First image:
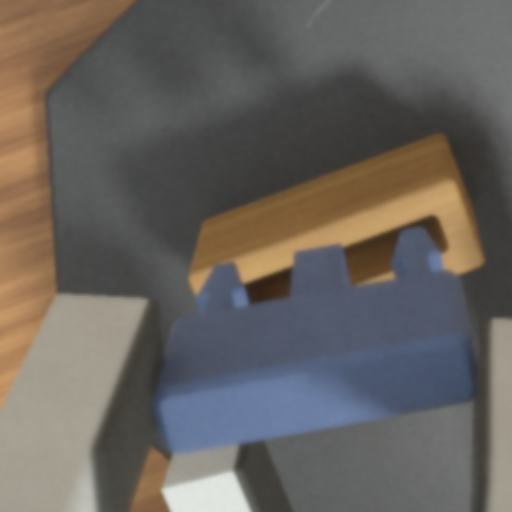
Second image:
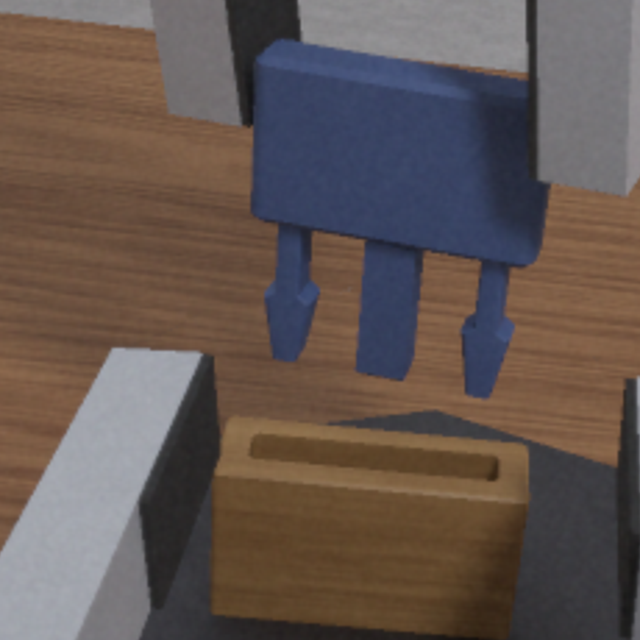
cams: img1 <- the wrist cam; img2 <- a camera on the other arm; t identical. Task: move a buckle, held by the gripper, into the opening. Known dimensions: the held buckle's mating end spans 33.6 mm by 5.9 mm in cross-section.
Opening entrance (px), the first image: (336, 270)
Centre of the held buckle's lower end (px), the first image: (322, 265)
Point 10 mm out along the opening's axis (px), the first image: (336, 296)
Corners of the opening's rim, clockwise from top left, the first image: (222, 290), (436, 212), (451, 250), (239, 327)
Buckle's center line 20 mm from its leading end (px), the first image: (319, 321)
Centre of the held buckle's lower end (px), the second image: (384, 368)
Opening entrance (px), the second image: (375, 457)
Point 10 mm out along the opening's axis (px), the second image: (380, 394)
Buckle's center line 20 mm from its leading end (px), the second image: (396, 235)
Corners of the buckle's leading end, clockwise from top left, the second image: (284, 338), (496, 378), (488, 400), (270, 358)
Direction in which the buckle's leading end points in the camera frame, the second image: [-0.11, 0.86, 0.49]
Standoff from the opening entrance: 10.9 mm
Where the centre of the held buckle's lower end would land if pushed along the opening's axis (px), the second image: (378, 435)
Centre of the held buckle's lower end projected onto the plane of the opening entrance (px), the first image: (323, 238)
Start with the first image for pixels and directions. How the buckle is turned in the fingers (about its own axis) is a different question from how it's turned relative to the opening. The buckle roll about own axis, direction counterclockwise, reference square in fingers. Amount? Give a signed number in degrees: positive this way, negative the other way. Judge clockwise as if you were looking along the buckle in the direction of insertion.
+13
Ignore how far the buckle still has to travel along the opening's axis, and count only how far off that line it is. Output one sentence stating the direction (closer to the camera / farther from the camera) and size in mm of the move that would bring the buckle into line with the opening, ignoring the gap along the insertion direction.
Move it 5.0 mm farther from the camera.
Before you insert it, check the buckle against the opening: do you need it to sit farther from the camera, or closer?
Farther
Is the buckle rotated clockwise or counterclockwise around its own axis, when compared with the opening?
Clockwise
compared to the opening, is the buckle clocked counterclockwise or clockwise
clockwise
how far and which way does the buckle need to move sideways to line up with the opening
2.1 mm right
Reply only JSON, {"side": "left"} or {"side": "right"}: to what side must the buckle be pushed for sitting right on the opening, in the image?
{"side": "right"}
